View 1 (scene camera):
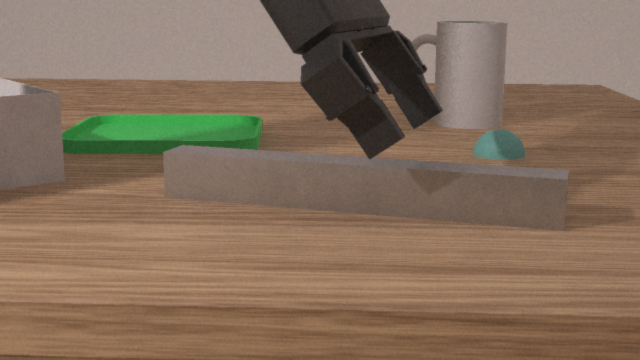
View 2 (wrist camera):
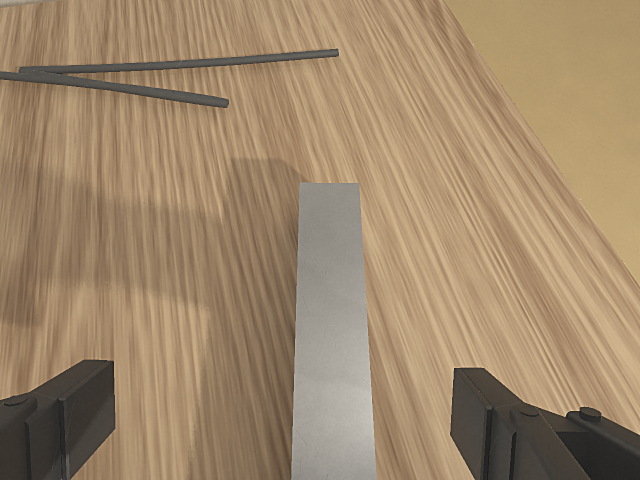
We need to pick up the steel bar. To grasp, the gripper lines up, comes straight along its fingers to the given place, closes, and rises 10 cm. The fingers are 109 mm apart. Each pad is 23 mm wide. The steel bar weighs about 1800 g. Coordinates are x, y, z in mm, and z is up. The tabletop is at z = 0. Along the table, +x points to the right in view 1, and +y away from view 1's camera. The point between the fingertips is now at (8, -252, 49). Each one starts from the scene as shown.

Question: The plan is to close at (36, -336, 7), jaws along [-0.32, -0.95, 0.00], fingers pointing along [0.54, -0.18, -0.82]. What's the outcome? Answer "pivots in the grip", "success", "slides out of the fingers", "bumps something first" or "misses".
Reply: bumps something first

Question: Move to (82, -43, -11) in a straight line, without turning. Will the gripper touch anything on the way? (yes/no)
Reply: yes

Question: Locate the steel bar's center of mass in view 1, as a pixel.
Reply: (356, 184)
